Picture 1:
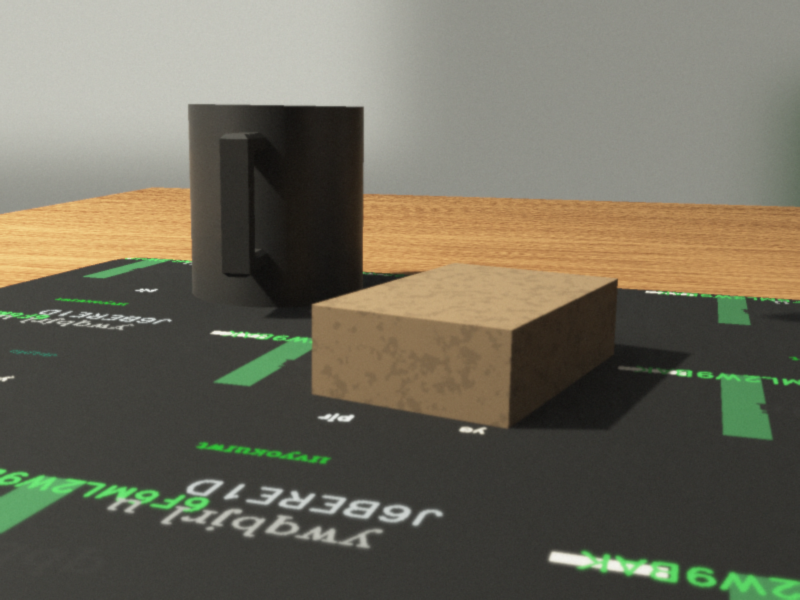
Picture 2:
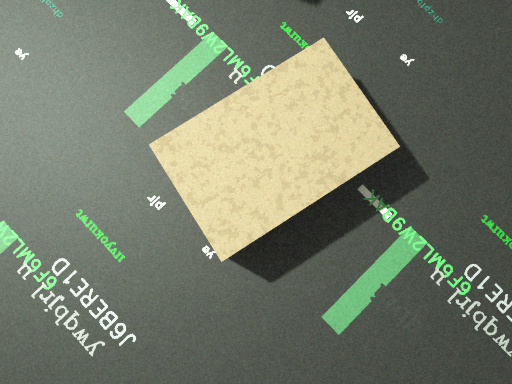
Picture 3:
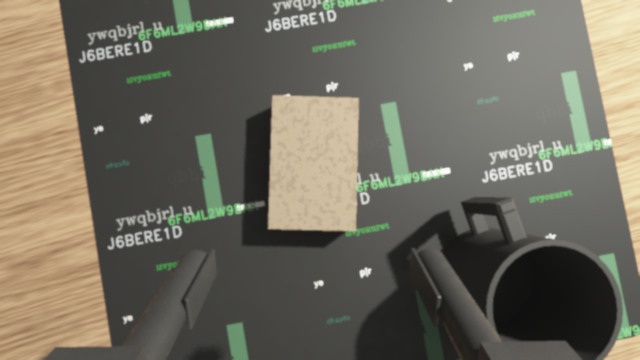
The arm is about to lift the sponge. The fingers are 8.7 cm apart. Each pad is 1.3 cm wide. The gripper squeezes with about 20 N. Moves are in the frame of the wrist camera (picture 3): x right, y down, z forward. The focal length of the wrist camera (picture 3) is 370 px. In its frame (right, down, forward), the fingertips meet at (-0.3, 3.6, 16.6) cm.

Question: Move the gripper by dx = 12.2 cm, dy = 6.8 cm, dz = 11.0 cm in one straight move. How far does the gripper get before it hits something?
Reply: About 8.8 cm

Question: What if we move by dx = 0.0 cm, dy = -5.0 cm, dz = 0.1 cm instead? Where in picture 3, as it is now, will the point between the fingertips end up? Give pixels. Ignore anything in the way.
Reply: (313, 149)

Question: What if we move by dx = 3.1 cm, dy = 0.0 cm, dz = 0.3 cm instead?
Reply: (382, 259)

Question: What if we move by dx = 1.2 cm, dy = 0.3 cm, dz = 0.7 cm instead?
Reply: (338, 264)

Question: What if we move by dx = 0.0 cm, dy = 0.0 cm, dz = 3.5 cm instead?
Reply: (314, 246)

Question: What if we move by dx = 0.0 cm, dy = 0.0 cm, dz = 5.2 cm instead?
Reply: (314, 241)

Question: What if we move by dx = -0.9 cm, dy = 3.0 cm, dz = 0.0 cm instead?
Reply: (294, 328)

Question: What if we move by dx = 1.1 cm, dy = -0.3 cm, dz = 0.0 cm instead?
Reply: (337, 253)

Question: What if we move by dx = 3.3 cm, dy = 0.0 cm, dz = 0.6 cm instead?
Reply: (384, 258)
